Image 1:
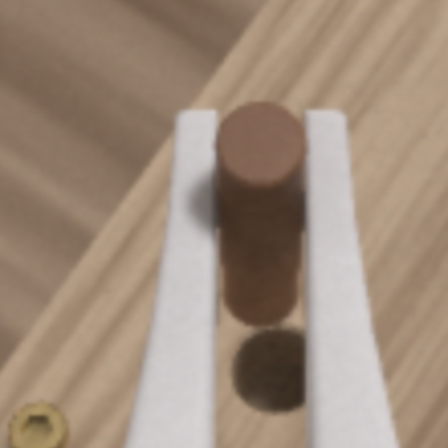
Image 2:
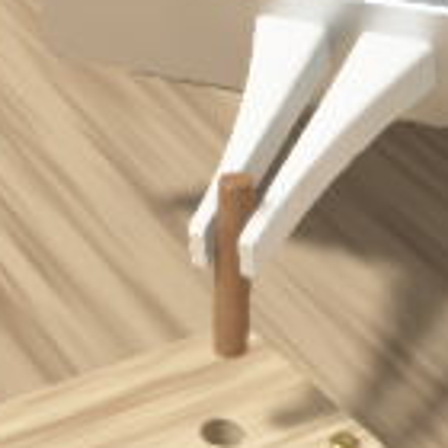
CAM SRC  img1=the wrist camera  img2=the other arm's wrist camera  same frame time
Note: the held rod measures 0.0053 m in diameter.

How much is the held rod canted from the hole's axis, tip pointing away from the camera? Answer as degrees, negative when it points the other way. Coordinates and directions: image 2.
-6
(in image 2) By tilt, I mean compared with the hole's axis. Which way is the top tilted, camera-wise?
Away from the camera.
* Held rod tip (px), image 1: (260, 291)
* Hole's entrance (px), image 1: (275, 369)
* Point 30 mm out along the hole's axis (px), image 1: (243, 196)
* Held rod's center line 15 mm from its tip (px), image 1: (260, 217)
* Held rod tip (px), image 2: (230, 350)
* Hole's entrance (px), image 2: (223, 431)
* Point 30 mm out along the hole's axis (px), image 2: (236, 264)
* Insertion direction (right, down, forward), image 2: [-0.05, 0.86, 0.50]
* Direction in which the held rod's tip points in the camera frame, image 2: [-0.01, 0.91, 0.40]
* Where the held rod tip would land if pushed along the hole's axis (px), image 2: (223, 430)
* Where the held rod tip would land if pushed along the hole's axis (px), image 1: (275, 370)
